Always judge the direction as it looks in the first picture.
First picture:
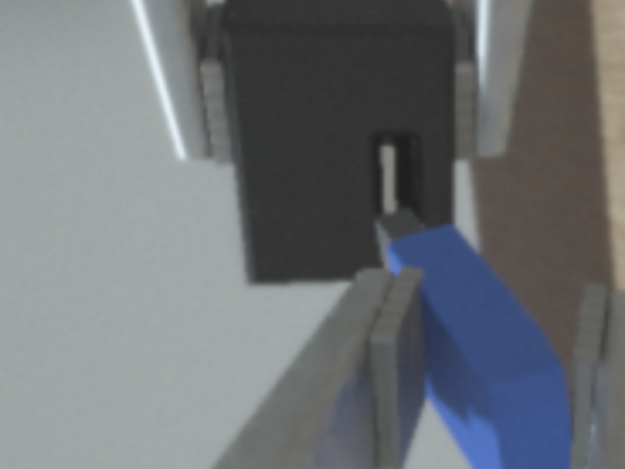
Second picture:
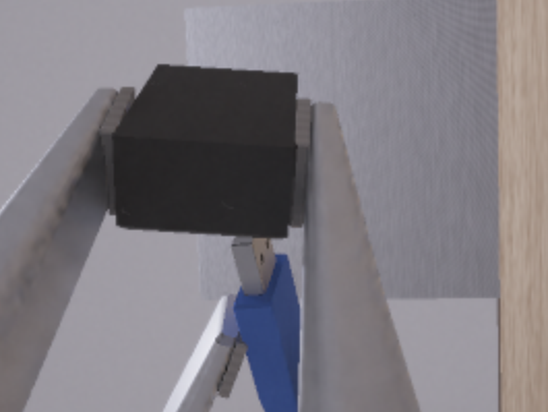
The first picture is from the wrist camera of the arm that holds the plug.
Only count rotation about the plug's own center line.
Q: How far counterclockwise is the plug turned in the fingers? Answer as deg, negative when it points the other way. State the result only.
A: 8.3
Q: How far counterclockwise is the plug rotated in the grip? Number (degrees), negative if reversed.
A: 8.3
